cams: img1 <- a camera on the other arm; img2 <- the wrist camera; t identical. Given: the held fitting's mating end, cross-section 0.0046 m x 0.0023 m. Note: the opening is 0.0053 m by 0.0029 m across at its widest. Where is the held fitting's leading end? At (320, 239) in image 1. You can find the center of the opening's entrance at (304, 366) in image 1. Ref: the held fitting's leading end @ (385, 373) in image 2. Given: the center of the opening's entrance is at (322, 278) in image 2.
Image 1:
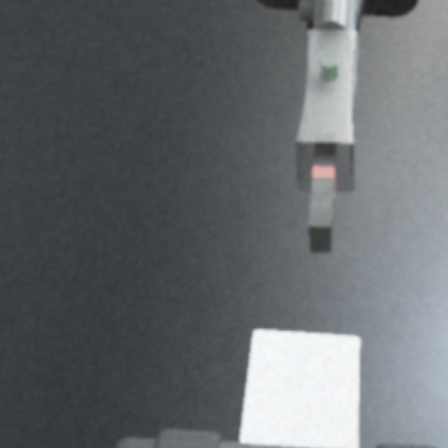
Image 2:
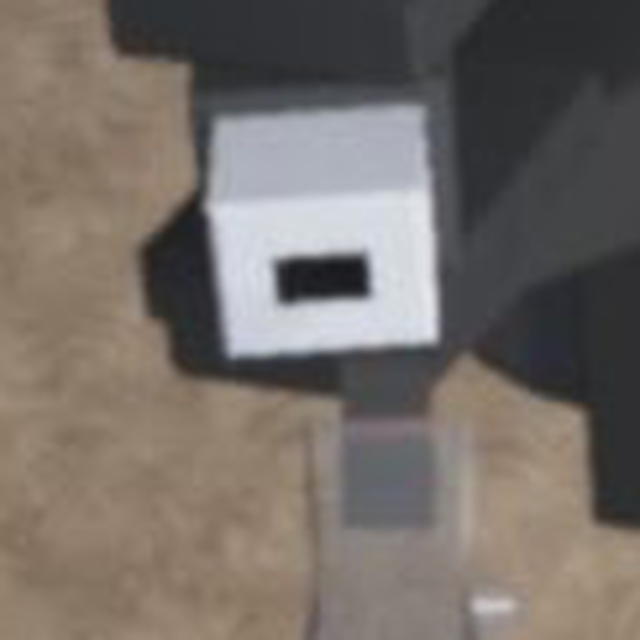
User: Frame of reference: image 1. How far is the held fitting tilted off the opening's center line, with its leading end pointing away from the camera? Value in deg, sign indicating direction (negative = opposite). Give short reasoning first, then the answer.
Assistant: Leading end at (320, 239)
30 mm back along its center line: (332, 50)
If it were straight, that would be at (332, 52)
The difference has a component of 2.3 px closer to the camera
At about 5.95 px/mm, that's 2.3 / 5.95 = 0.4 mm
Its back end leans asin(0.4 / 30) = 1° that way, so its leading end points farther from the camera
Answer: 1

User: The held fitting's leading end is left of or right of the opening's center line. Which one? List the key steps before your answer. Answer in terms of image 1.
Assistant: Leading end at (320, 239), opening at (304, 366)
Gap along the axis ≈ 12.0 mm
Pushed straight in, it lands at (313, 345)
Its miss has a component of 8.1 px right
Scale that way ≈ 10.79 px/mm
Offset = 8.1 / 10.79 = 0.8 mm
Answer: right

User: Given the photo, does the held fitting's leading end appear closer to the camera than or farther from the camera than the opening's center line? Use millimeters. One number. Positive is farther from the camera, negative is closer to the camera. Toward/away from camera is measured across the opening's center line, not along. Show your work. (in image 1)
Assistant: Image 1: leading end at (320, 239), opening at (304, 366)
Image 2: leading end at (385, 373), opening at (322, 278)
Let g be the gap along the axis, d the offset away from image 1's camera, and s the offset to the right in image 1
s ≈ 0.8 mm
In image 1 it looks 12.1 mm out along the axis: 0.87 g - 0.5 d = 12.1
In image 2 it looks 3.4 mm across the axis (right is positive): -0.99 d - 0.11 s = 3.4
Solving: g = 11.9 mm, d = -3.5 mm
Answer: -3.5
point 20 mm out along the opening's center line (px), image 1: (316, 201)
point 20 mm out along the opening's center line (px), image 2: (315, 474)
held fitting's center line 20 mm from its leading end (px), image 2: (390, 592)
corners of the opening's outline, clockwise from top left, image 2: (272, 258), (367, 251), (372, 298), (277, 305)
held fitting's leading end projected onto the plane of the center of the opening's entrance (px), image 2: (385, 261)
